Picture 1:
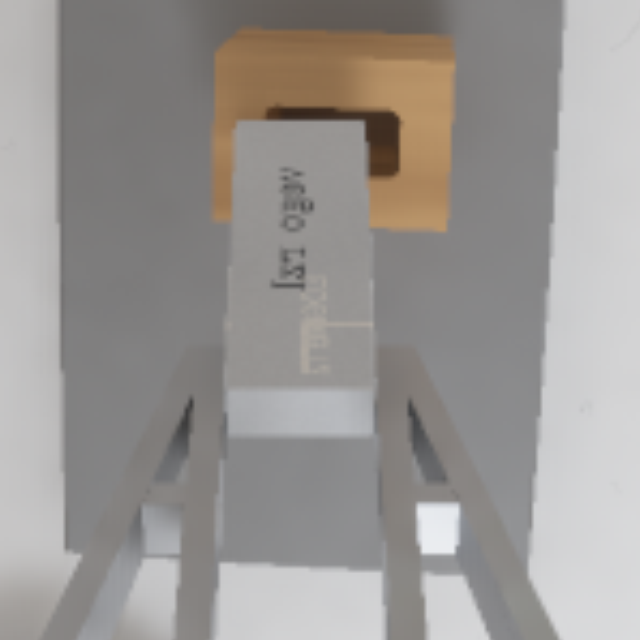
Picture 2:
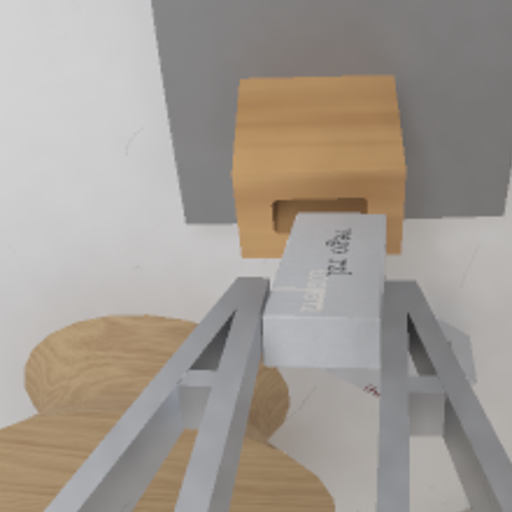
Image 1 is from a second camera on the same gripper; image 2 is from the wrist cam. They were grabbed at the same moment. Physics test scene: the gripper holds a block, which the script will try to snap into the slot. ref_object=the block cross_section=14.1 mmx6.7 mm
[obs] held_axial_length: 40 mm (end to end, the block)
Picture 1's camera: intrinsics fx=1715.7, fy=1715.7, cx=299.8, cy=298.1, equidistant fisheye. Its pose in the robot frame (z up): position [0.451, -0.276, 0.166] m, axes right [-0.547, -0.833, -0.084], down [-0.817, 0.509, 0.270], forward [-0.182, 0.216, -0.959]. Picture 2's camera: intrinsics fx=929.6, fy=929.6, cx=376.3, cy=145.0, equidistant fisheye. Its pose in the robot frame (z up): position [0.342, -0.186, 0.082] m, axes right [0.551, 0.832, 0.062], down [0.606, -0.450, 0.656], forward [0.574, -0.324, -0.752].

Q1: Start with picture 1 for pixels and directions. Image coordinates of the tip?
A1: [300, 143]

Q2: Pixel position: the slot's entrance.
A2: [331, 142]

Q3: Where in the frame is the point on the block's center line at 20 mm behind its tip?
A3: [300, 266]

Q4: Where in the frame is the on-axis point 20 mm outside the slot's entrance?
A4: [318, 178]

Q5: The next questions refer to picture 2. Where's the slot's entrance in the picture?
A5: [320, 216]

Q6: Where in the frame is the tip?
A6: [341, 233]

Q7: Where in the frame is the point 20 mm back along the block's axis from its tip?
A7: [332, 280]

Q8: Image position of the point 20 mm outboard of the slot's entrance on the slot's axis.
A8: [322, 314]

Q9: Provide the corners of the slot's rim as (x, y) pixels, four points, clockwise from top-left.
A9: [271, 200], [368, 197], [367, 231], [273, 234]

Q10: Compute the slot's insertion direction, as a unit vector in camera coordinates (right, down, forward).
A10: [-0.06, -0.66, 0.75]

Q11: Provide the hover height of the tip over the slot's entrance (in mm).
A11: 3 mm

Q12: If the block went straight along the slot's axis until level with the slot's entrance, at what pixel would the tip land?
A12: [340, 217]

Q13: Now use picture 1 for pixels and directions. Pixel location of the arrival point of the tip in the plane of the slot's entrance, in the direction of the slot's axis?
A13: [302, 137]

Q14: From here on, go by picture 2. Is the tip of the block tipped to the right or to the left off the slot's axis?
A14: right

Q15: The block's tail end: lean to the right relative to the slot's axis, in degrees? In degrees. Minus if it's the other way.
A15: -4.6

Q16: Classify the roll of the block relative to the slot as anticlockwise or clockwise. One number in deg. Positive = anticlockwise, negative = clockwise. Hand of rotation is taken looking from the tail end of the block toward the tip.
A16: 0.2

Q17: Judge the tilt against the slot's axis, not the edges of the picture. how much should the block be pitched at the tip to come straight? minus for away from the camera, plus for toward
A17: +27.8°

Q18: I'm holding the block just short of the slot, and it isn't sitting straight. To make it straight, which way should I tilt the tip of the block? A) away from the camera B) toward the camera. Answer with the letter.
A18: B

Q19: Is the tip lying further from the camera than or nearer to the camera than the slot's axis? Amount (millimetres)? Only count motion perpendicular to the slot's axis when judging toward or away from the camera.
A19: 0 mm
